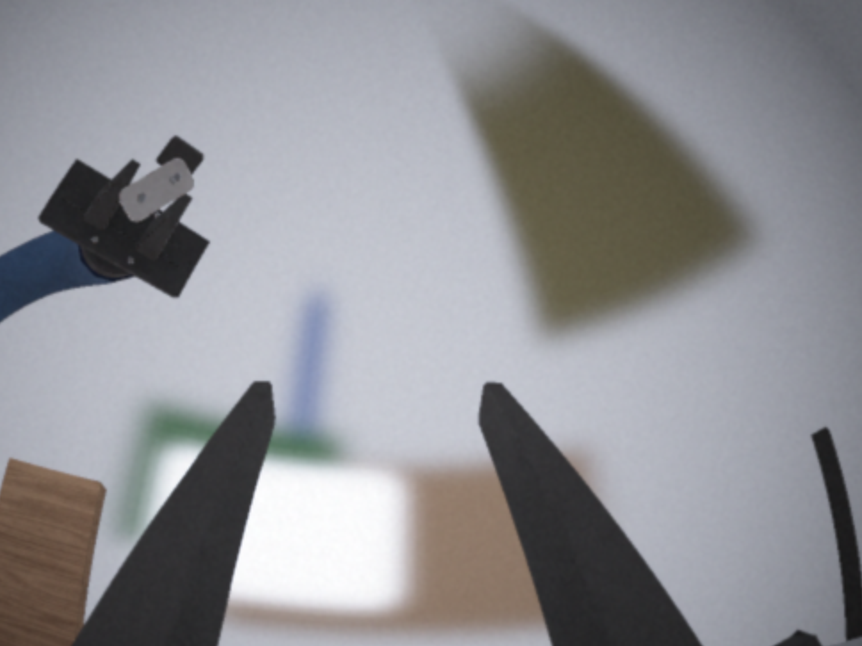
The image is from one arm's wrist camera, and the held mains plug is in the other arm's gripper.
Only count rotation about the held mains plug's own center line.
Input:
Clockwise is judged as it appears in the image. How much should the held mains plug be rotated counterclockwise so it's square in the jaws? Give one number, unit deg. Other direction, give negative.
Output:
26.8

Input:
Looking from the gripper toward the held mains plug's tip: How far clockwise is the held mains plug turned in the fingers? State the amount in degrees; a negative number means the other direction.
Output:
-26.8

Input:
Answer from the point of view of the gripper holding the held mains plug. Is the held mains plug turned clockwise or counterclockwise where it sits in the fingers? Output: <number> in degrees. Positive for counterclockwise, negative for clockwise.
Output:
26.8
